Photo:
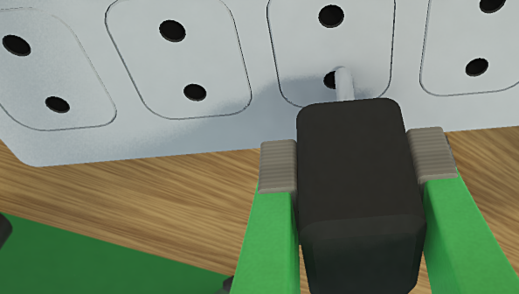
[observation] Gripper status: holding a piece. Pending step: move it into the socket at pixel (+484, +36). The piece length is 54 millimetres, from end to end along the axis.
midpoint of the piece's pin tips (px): [343, 101]
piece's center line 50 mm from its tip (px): [362, 254]
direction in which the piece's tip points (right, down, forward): [-0.05, -0.79, 0.61]
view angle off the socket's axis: 40 degrees
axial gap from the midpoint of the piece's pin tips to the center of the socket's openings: 2 mm
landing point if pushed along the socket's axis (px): [343, 97]
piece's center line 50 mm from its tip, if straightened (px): [361, 259]
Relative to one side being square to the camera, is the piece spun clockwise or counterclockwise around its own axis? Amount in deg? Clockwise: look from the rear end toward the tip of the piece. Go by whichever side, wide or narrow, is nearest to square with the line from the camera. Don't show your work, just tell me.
clockwise, 3 degrees
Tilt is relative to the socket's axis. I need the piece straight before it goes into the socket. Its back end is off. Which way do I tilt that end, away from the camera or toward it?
Away from the camera.
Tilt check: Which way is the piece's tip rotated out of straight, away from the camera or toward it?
The tip is rotated 3° away from the camera.
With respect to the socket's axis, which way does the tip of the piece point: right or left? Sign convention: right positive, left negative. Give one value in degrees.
-1
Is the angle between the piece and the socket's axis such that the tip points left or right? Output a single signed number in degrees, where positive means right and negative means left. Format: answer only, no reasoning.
-1
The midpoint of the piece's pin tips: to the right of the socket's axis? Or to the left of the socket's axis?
left
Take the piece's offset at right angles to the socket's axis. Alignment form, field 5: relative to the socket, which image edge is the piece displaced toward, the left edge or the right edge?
Left edge
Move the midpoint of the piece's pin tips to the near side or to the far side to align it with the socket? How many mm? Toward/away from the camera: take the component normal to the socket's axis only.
near side, 6 mm
